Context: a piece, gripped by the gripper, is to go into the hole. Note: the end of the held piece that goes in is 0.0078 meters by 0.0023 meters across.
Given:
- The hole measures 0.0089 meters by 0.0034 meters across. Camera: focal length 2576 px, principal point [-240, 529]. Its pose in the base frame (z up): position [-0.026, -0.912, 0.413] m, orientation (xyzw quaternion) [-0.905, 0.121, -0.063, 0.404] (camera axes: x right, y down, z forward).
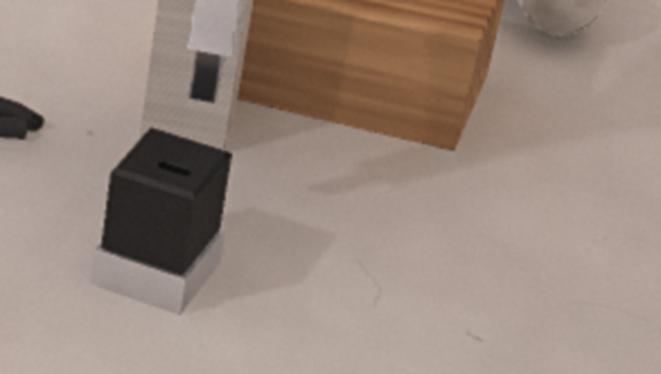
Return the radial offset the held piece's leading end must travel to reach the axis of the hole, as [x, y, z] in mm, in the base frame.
[-17.2, -23.4, 0.0]
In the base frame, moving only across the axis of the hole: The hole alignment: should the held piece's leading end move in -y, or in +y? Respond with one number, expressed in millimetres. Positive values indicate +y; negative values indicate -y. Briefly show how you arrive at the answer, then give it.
Move right ≈ -4.6 mm, along [0.89, -0.46, 0.00]
Move away from the camera ≈ -28.7 mm, along [0.46, 0.89, 0.00]
y: -4.6 × -0.46 + -28.7 × 0.89 = -23.4 mm
So: -23.4
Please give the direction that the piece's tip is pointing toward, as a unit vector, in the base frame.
[-0.04, -0.05, -1.00]
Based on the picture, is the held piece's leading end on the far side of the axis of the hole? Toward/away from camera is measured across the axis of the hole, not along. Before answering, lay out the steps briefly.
Tip at [202, 99], hole at [174, 168]
Gap along the axis ≈ 4.2 mm
Pushed straight in, it lands at [200, 112]
Its miss has a component of 58.8 px away from the camera
Scale that way ≈ 2.05 px/mm
Offset = 58.8 / 2.05 = 28.7 mm
So: Yes
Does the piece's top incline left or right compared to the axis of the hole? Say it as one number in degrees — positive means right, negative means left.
1
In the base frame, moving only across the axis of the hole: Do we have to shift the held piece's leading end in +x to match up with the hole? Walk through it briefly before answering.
Move right ≈ -4.6 mm, along [0.89, -0.46, 0.00]
Move away from the camera ≈ -28.7 mm, along [0.46, 0.89, 0.00]
x: -4.6 × 0.89 + -28.7 × 0.46 = -17.3 mm
So: No
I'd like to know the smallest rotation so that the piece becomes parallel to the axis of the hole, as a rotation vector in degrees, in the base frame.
[3, -2, 0]
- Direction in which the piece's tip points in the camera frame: [-0.05, 0.78, 0.62]
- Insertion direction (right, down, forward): [-0.02, 0.75, 0.67]
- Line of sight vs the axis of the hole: 57°
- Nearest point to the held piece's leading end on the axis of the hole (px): [176, 155]
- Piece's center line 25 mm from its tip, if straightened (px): [214, 17]
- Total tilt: 4°
